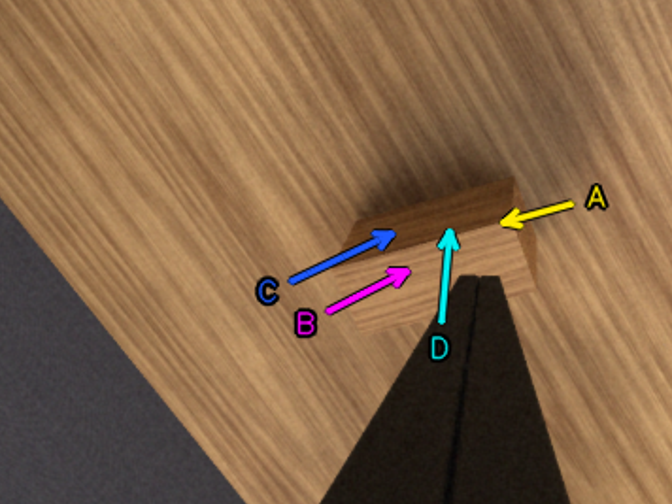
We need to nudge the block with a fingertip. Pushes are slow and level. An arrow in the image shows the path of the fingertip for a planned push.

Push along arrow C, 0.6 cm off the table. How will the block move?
It slides, and turns clockwise by about 15° (seen from above).

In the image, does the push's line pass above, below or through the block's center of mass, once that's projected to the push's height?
Above it

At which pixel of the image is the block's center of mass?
(440, 253)

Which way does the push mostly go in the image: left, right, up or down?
right

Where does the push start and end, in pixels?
From (291, 281) to (391, 234)
